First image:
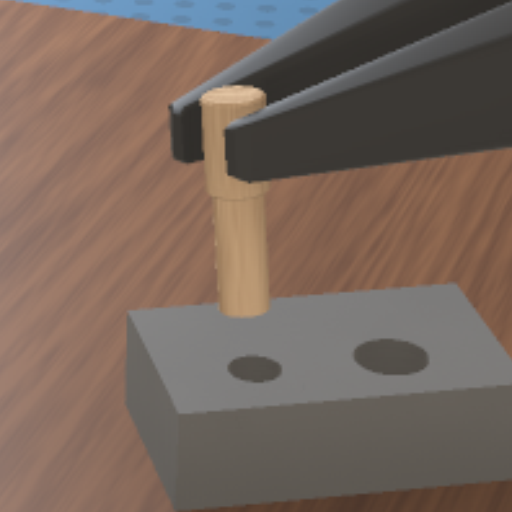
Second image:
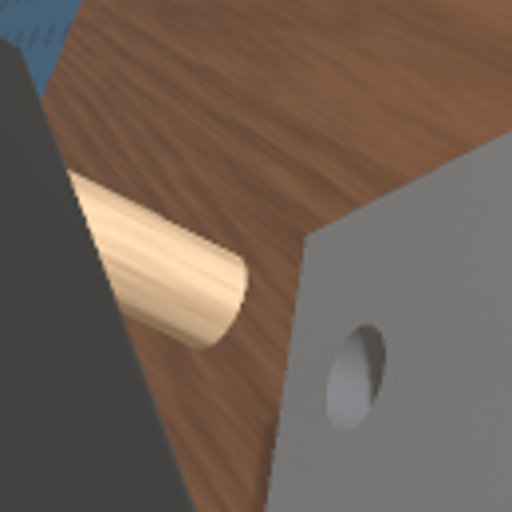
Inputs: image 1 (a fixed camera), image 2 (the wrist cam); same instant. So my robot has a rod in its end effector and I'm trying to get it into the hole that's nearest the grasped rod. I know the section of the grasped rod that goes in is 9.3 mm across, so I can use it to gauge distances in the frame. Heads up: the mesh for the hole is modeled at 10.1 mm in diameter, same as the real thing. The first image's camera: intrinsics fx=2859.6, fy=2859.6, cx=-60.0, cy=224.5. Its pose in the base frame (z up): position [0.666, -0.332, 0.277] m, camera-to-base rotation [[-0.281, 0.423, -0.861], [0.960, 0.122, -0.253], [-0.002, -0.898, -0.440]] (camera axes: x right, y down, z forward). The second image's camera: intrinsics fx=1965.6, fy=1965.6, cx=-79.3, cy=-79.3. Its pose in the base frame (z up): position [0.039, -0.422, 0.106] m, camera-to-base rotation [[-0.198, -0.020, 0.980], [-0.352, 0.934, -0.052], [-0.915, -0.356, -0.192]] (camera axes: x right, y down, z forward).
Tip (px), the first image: (244, 307)
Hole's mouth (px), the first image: (254, 368)
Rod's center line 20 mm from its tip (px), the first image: (238, 204)
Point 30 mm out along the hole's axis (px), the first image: (262, 222)
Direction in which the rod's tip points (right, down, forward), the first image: [0.09, 0.94, 0.33]
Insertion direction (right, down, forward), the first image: [0.00, 0.90, 0.44]
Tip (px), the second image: (215, 301)
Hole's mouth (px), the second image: (355, 377)
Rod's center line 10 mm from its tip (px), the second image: (125, 256)
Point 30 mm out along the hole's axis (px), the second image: (59, 272)
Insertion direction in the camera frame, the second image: [0.91, 0.36, 0.19]
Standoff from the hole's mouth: 14.0 mm
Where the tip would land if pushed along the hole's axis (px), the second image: (348, 349)
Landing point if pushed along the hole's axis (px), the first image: (241, 375)
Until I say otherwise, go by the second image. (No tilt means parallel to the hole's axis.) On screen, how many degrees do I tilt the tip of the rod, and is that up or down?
6°, up
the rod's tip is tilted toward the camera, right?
no
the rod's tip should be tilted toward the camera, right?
yes
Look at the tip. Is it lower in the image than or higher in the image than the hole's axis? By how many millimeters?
Higher, 2.2 mm
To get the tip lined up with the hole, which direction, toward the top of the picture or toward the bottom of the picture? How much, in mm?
Down, 2.2 mm
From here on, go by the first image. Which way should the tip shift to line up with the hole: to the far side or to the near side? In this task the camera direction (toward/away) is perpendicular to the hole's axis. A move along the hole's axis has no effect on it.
Far side
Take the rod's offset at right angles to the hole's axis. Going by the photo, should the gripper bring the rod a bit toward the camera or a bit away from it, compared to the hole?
A bit away from the camera, 2.8 mm.
